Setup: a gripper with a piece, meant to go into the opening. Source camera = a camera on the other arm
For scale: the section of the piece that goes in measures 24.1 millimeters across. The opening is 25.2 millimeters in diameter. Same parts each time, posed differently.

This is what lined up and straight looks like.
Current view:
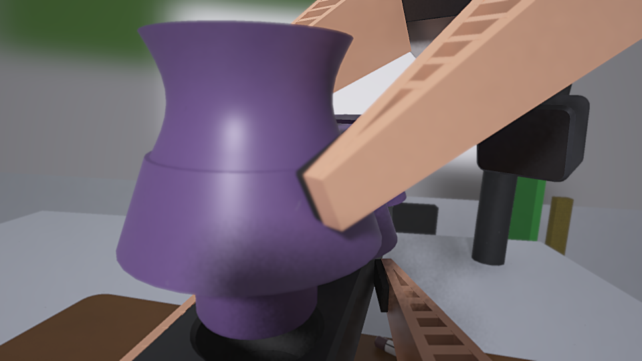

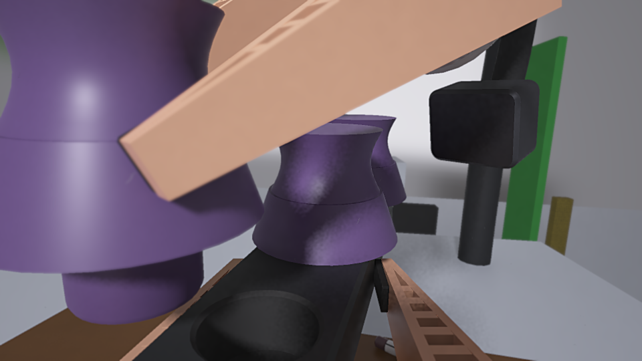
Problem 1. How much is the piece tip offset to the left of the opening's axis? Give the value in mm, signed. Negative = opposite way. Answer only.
+22.2
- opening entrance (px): [258, 323]
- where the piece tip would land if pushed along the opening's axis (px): [144, 329]
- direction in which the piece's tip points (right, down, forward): [-0.03, 0.97, 0.24]

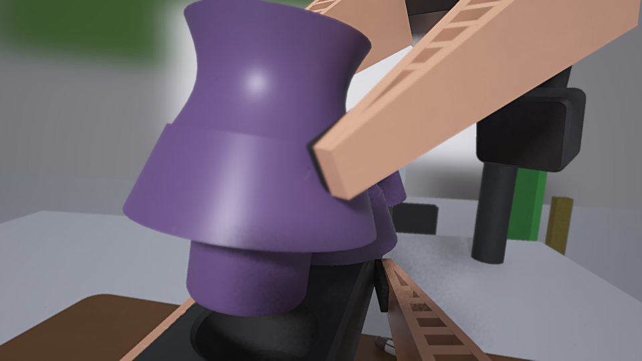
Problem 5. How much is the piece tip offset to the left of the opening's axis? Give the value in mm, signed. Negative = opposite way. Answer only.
+2.2
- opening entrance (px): [258, 323]
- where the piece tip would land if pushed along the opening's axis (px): [248, 320]
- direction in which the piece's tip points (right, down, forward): [-0.14, 0.99, 0.09]

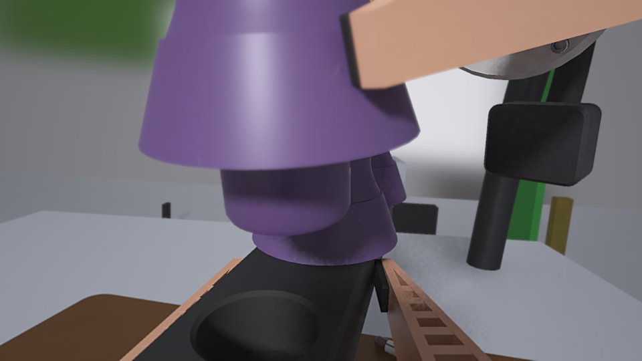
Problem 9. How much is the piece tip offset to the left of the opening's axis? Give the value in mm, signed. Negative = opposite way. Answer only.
-6.4
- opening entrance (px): [258, 323]
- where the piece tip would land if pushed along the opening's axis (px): [289, 319]
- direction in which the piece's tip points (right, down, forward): [0.04, 0.94, 0.34]
